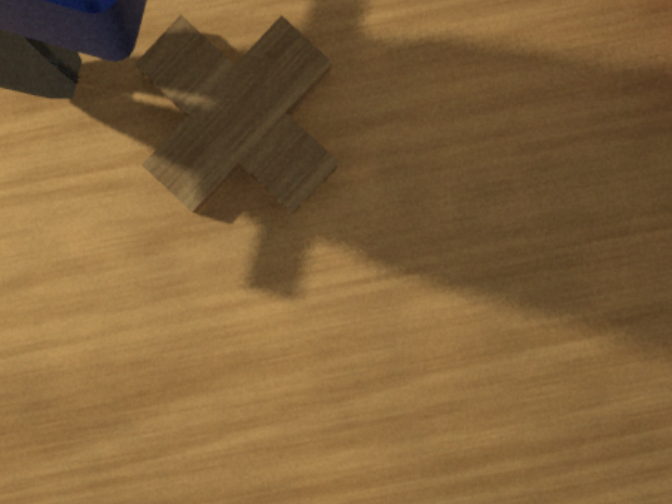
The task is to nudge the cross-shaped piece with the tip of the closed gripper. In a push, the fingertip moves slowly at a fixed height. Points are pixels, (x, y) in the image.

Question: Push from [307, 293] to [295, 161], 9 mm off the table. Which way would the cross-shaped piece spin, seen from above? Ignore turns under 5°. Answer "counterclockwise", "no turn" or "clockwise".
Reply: counterclockwise
